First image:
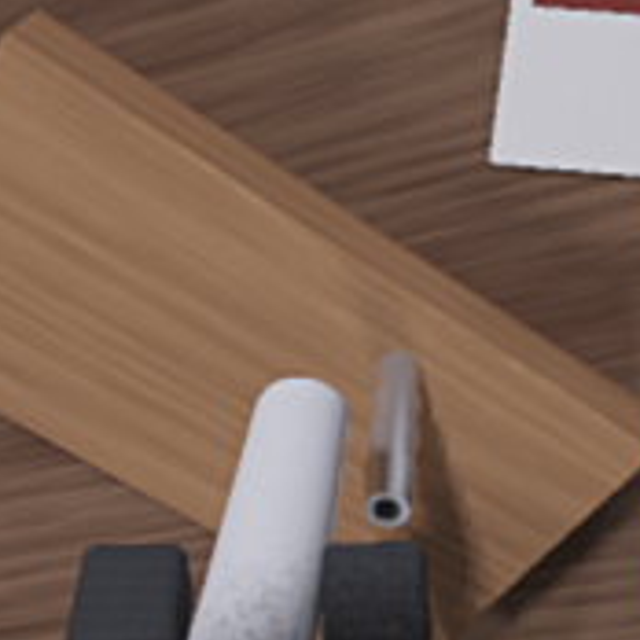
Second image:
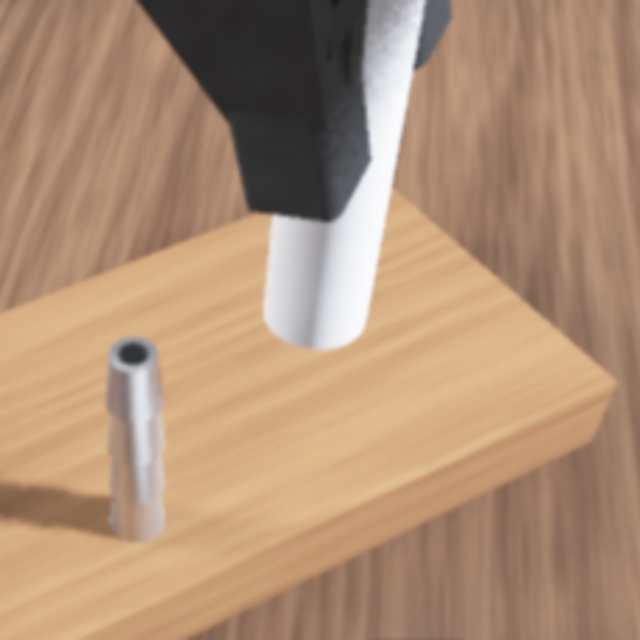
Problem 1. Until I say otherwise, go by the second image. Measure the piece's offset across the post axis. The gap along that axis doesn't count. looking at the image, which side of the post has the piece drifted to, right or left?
right
